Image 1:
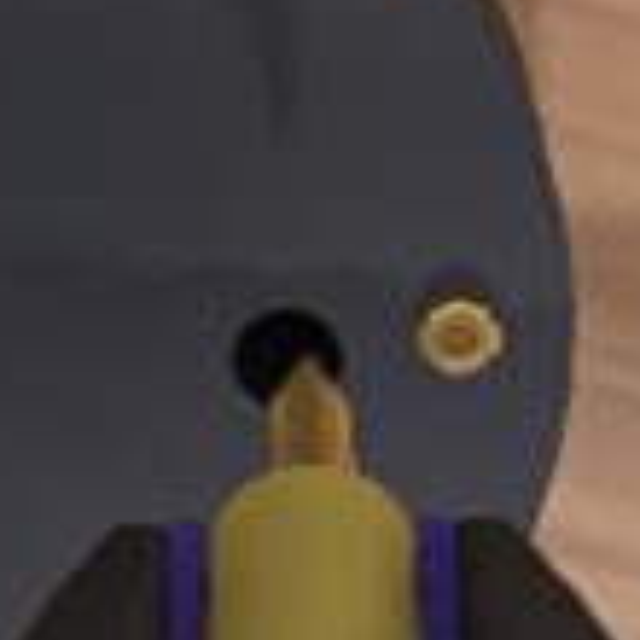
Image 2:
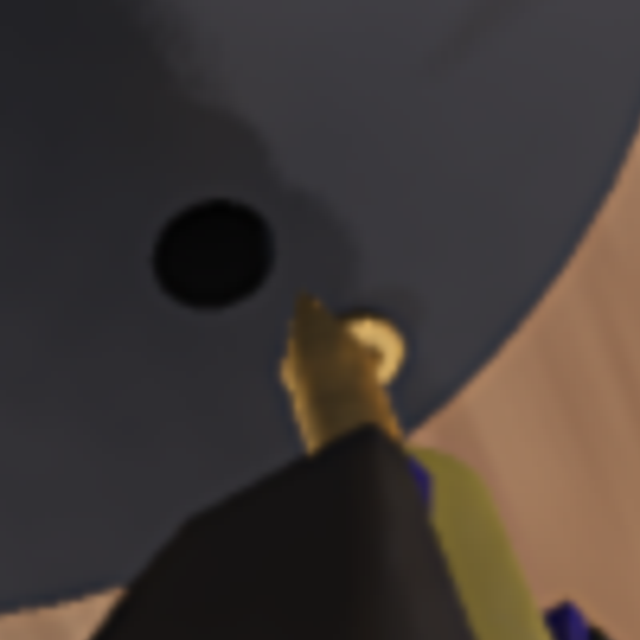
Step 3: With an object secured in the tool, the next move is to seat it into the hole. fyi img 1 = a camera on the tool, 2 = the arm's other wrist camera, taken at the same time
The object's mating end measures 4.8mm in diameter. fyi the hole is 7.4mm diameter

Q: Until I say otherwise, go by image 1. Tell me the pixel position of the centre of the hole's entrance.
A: [287, 359]
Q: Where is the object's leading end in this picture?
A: [307, 360]
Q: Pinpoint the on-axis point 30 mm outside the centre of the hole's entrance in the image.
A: [286, 595]
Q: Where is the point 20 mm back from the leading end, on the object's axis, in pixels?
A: [311, 529]
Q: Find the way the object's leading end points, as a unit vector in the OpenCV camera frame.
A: [0.01, -0.54, 0.84]
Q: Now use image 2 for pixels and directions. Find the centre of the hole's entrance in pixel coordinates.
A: [214, 255]
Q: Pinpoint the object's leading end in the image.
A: [302, 296]
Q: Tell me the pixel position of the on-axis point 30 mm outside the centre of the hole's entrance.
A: [330, 556]
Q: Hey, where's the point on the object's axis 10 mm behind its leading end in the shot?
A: [338, 396]
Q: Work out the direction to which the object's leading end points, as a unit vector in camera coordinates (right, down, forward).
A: [-0.20, -0.61, 0.76]
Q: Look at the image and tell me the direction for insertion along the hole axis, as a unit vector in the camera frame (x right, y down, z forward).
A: [-0.23, -0.59, 0.77]
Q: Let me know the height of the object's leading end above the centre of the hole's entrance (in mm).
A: 7.5
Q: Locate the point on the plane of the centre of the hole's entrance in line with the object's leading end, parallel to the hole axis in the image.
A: [274, 230]
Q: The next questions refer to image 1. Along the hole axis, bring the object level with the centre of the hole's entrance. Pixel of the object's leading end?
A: [307, 310]
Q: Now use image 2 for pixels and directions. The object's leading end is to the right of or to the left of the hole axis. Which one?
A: right
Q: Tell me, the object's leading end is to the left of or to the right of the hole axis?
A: right
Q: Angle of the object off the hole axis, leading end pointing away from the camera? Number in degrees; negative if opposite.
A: -1
